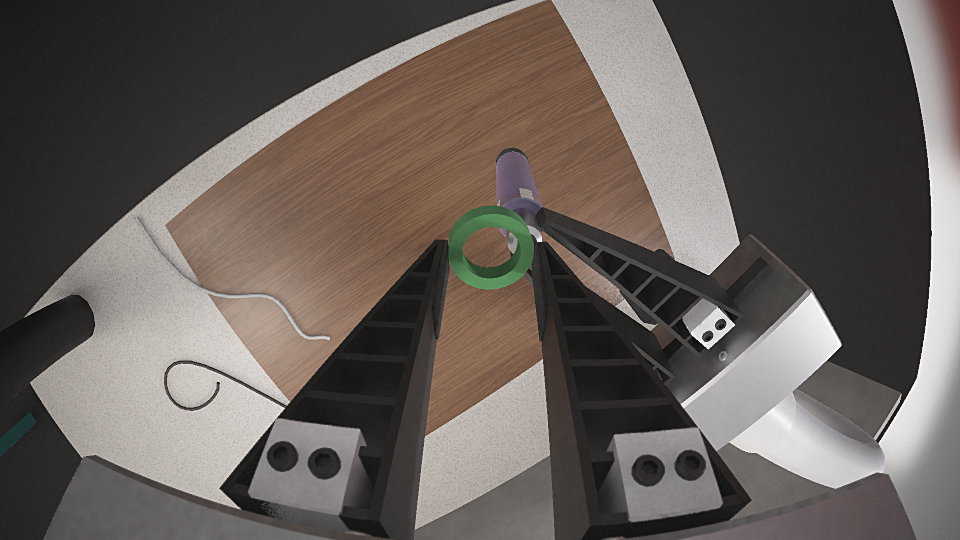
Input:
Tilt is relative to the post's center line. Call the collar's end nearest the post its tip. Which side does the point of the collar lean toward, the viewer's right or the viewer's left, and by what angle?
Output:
The viewer's left, 6°

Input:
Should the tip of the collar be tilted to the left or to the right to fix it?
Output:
The tip should be tilted to the right.

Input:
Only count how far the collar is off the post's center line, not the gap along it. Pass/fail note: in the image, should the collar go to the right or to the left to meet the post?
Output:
To the right

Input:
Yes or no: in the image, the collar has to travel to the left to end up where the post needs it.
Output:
No

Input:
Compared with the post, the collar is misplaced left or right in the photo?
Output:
Left

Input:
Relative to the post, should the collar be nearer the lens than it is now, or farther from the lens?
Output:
Farther

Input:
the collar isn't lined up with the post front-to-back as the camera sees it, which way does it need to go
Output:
back, away from the camera

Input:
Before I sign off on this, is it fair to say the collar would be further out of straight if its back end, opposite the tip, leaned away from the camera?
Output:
Yes

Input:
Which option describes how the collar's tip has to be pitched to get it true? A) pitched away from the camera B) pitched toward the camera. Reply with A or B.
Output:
A

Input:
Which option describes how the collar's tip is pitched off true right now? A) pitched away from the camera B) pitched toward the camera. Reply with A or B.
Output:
B
